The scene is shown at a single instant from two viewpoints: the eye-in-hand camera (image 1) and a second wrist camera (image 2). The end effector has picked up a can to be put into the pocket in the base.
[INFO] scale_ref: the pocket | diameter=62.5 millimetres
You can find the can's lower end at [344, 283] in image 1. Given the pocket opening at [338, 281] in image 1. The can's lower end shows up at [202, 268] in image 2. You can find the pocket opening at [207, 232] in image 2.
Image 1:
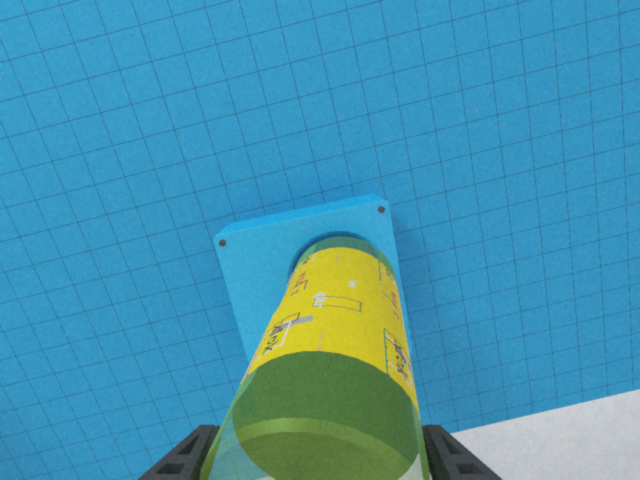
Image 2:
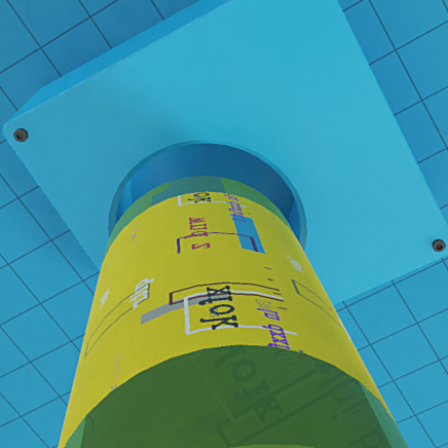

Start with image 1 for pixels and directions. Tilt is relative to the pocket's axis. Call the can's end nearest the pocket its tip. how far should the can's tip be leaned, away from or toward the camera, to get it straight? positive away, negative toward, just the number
+4°
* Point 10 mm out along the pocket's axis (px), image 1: [339, 286]
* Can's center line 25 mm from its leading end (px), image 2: [206, 303]
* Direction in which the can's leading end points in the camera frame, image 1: [0.13, -0.34, 0.93]

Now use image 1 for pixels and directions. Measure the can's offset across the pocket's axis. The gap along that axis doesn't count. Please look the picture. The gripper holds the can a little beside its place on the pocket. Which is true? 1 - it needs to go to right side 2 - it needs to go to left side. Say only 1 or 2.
2

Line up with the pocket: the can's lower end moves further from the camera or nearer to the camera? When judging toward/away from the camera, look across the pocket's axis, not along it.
Further
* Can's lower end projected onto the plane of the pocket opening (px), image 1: [341, 275]

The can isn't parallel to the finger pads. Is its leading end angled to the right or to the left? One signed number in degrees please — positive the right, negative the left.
+7
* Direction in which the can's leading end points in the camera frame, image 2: [-0.11, -0.21, 0.97]
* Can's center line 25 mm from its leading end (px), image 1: [341, 304]

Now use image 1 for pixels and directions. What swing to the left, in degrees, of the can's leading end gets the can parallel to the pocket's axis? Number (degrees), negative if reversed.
+11

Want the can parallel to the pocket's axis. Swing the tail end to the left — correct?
No
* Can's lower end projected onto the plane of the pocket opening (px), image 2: [205, 244]

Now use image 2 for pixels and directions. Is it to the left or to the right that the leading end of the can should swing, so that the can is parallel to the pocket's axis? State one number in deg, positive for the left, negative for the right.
-6

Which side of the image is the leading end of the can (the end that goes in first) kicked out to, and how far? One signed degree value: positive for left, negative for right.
6°

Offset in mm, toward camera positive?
-4.5 mm

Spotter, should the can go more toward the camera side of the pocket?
Yes
